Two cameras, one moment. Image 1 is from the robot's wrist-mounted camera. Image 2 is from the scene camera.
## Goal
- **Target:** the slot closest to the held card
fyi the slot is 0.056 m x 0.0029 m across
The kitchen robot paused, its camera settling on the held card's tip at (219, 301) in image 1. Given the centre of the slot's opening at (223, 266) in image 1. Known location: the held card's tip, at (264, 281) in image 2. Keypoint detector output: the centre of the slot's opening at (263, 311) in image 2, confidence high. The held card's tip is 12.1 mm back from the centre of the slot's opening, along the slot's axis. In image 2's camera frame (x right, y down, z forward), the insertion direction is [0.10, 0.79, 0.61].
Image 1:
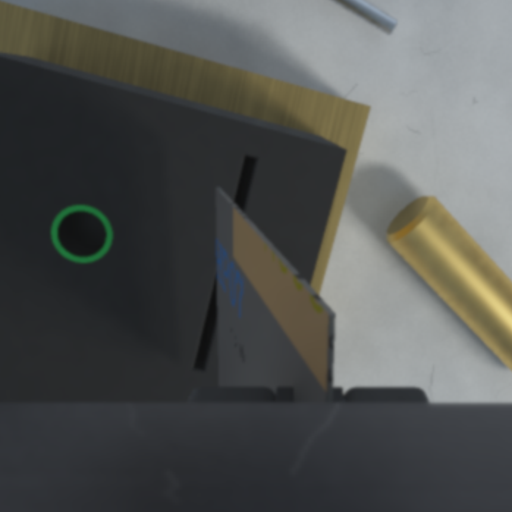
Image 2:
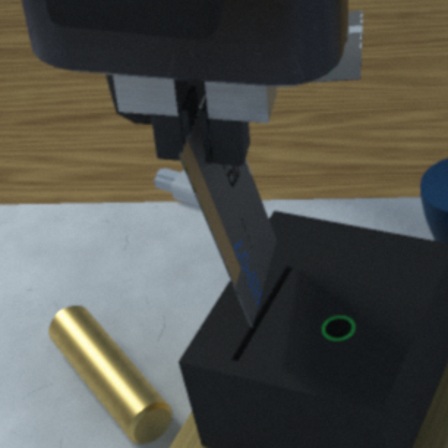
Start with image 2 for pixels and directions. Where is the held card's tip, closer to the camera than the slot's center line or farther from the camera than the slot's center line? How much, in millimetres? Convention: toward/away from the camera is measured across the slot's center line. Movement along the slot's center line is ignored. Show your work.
Image 2: tip at (264, 281), slot at (263, 311)
Image 1: tip at (219, 301), slot at (223, 266)
Let g be the gap along the axis, d the offset away from image 2's camera, and s the offset to the right in image 2
s ≈ 2.8 mm
In image 2 it looks 12.0 mm out along the axis: 0.71 g + 0.71 d = 12.0
In image 1 it looks 8.2 mm out along the axis: 0.23 g + 0.91 d + 0.34 s = 8.2
Solving: g = 12.0 mm, d = 4.9 mm
Final answer: farther, 4.9 mm
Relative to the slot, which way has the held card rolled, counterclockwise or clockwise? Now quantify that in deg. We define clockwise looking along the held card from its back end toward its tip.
counterclockwise, 14 degrees
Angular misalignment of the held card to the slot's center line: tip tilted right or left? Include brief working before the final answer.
Tip at (264, 281)
50 mm back along its center line: (226, 188)
If it were straight, that would be at (246, 190)
The difference has a component of 18.3 px left
At about 2.53 px/mm, that's 18.3 / 2.53 = 7.2 mm
Its back end leans asin(7.2 / 50) = 8° that way, so its tip points right
Final answer: right
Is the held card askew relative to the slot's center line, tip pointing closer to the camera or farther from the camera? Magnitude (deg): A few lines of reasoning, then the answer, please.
Tip at (264, 281)
50 mm back along its center line: (226, 188)
If it were straight, that would be at (246, 190)
The difference has a component of 7.9 px farther from the camera
At about 1.59 px/mm, that's 7.9 / 1.59 = 5.0 mm
Its back end leans asin(5.0 / 50) = 6° that way, so its tip points closer to the camera
Final answer: closer, 6 degrees
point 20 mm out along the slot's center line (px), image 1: (223, 287)
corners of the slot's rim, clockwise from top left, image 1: (244, 155), (256, 158), (204, 371), (192, 368)
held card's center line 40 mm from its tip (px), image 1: (253, 369)
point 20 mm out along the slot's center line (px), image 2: (256, 277)
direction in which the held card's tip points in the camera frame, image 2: [0.26, 0.80, 0.53]
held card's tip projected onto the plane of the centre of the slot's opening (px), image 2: (268, 302)
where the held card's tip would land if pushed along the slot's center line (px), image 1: (219, 287)
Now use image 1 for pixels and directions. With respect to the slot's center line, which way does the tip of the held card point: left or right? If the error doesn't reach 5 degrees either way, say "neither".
left
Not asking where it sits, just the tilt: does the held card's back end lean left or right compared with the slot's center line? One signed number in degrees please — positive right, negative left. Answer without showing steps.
10
